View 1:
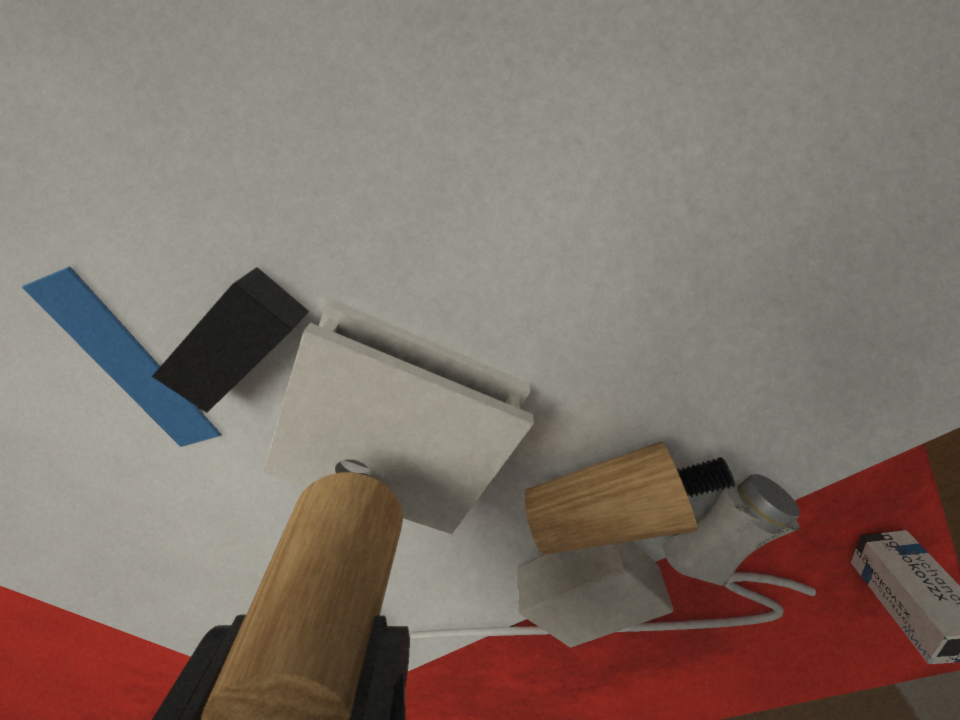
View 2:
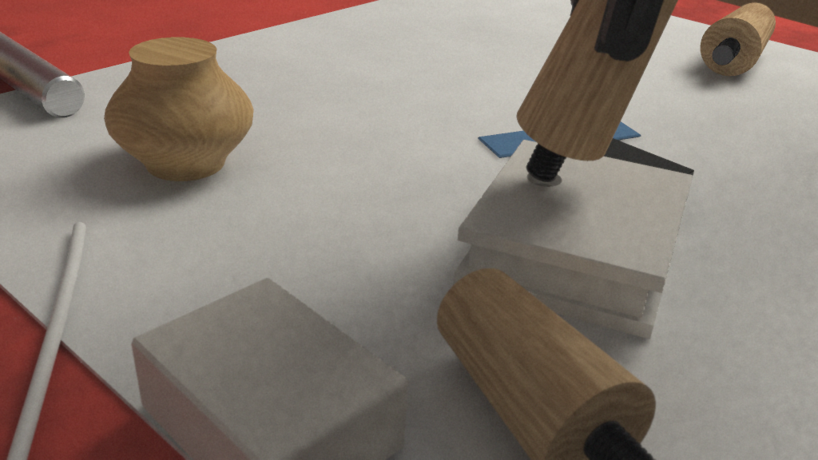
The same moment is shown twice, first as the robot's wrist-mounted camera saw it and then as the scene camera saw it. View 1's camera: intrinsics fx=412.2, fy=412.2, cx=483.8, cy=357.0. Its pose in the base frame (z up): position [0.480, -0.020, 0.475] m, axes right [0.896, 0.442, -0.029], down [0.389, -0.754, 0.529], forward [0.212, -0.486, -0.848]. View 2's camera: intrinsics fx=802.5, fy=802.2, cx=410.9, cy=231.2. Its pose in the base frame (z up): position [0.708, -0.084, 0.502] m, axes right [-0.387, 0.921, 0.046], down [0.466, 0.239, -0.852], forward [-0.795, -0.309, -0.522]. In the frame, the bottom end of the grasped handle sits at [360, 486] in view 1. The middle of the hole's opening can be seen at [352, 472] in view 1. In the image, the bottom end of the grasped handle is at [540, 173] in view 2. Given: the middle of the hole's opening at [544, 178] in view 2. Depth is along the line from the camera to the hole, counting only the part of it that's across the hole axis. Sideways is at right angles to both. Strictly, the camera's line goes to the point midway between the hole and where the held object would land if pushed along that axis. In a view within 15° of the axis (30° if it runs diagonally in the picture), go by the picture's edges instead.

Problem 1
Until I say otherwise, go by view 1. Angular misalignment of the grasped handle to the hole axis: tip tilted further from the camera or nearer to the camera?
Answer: Further
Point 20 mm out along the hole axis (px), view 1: [330, 528]
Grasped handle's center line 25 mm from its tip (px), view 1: [340, 544]
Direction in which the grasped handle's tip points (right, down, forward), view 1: [-0.09, -0.28, 0.96]
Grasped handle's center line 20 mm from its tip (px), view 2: [568, 118]
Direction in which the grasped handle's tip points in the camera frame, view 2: [-0.32, 0.75, 0.58]
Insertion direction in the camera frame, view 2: [-0.05, 0.85, 0.52]
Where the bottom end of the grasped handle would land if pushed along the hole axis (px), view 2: [538, 182]
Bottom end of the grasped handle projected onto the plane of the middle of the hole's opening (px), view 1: [363, 477]
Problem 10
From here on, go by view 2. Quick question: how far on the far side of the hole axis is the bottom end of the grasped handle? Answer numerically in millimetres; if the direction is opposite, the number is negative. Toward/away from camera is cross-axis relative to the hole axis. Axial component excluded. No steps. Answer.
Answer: -3.5
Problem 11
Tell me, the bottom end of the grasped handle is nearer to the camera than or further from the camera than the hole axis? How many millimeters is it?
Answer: Nearer, 3.5 mm
